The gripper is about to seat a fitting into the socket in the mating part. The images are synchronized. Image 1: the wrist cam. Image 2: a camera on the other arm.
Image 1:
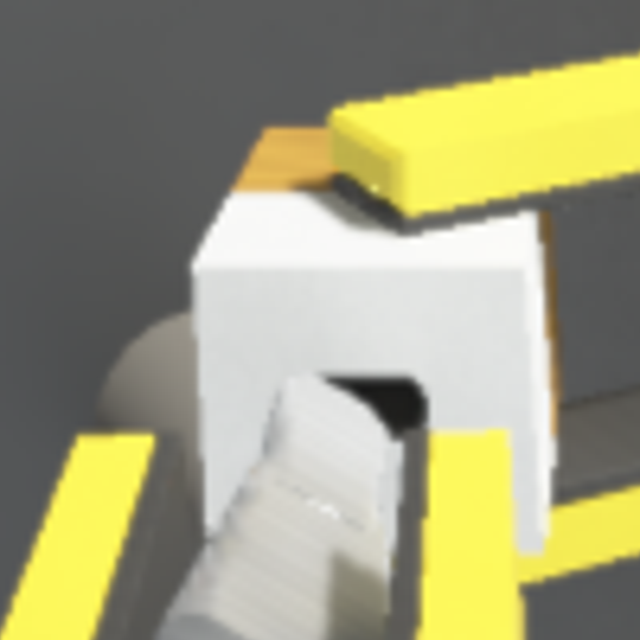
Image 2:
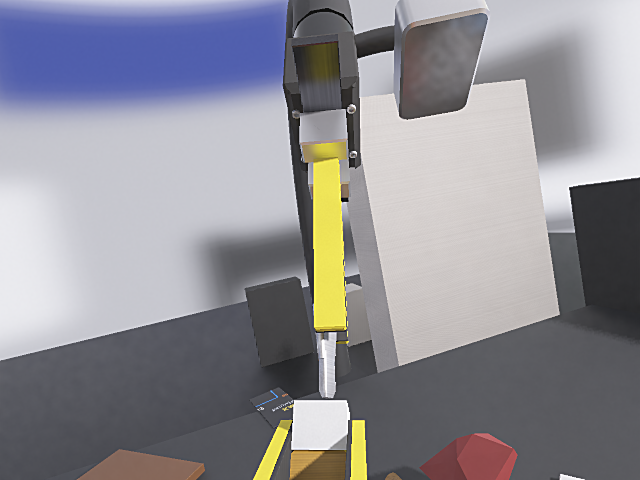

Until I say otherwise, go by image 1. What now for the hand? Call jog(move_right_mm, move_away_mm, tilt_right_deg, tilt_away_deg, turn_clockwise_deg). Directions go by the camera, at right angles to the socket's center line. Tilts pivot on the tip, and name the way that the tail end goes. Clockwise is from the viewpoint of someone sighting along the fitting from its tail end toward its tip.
jog(2.2, 0.7, -4, 0, -31)

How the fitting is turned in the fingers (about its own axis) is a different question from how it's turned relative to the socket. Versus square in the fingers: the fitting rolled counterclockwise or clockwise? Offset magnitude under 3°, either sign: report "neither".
clockwise

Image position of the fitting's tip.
[330, 406]

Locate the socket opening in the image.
[365, 407]

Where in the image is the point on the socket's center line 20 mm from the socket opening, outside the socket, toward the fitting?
[324, 548]

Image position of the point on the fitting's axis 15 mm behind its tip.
[313, 517]

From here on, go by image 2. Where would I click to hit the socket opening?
[323, 406]

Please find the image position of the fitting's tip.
[327, 397]

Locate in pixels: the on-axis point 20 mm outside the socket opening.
[324, 352]

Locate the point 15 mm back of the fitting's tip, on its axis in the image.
[326, 357]

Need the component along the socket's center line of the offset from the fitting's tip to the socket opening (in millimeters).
3.4

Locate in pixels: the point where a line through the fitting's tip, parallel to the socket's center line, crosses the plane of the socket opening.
[327, 407]

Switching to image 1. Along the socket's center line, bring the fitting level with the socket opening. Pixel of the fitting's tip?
[337, 385]

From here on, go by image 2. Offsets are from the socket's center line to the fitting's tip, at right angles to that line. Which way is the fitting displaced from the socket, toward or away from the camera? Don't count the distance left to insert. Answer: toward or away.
away

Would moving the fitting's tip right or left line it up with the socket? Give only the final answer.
left

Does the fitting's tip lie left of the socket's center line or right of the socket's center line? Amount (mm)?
1.5 mm right
